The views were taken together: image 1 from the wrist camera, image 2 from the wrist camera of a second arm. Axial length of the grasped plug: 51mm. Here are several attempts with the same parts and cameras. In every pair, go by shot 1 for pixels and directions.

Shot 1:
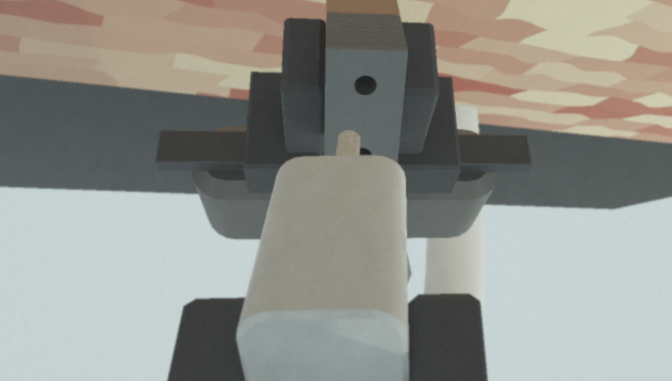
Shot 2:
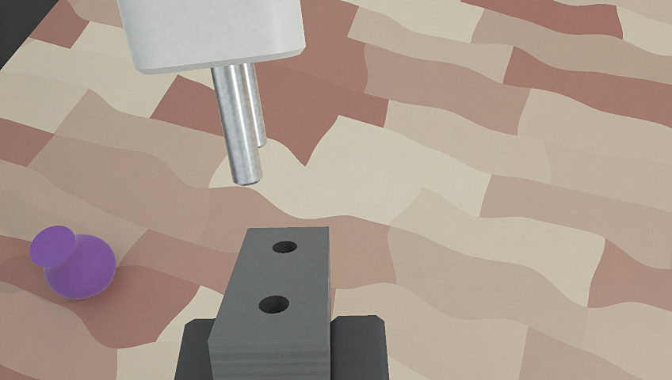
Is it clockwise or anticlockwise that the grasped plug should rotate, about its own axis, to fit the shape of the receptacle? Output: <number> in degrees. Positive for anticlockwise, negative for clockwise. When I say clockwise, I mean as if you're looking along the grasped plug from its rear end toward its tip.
-5
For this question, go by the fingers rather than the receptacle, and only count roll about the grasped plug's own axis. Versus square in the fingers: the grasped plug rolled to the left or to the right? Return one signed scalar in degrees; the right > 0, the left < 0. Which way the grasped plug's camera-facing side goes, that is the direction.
0
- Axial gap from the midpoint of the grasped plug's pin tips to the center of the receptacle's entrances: 21 mm

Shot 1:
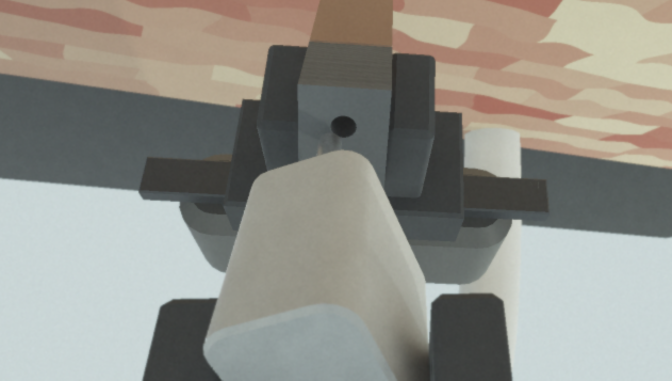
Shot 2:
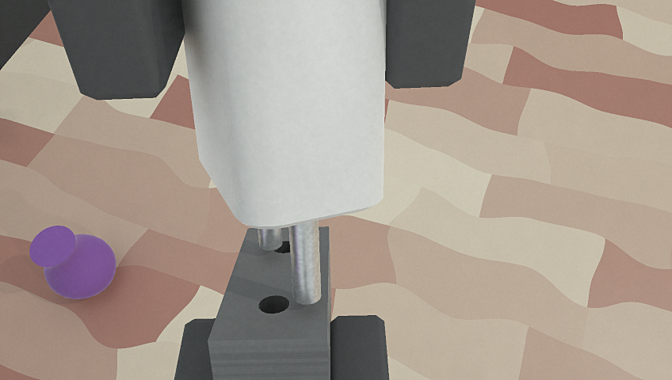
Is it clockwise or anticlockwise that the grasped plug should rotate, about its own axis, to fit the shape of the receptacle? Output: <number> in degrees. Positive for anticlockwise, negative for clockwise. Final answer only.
-24
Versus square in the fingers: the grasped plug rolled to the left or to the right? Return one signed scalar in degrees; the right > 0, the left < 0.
-19
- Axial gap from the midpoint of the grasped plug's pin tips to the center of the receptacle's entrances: 1 mm

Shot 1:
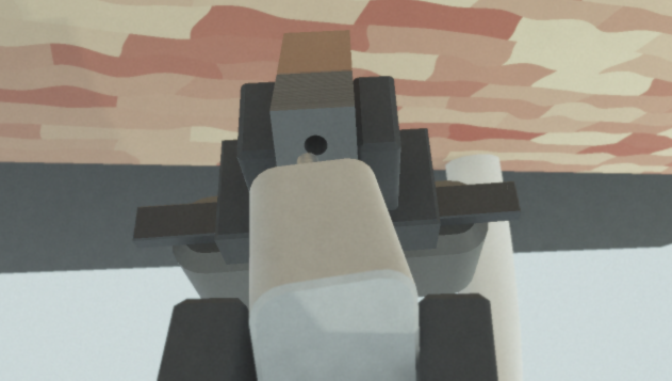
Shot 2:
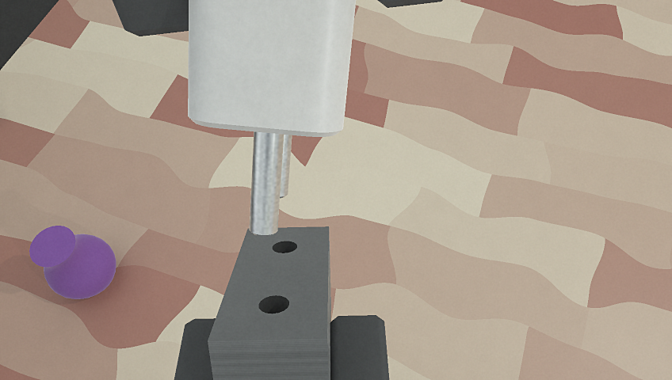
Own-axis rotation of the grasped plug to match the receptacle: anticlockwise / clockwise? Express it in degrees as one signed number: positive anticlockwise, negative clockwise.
0
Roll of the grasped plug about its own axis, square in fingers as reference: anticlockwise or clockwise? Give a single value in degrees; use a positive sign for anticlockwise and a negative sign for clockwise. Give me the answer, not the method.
1
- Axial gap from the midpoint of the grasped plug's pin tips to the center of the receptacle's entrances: 11 mm

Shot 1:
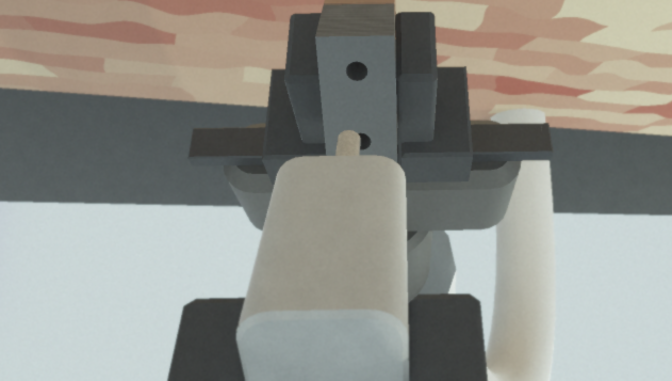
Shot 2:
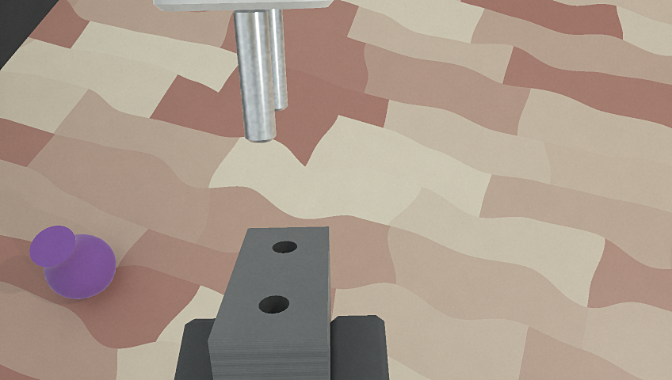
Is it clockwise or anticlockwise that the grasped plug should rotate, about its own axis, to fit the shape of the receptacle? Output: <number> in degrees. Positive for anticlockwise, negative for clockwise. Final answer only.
0
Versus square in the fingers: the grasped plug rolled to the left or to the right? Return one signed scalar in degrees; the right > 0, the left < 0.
0
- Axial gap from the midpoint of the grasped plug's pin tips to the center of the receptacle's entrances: 27 mm
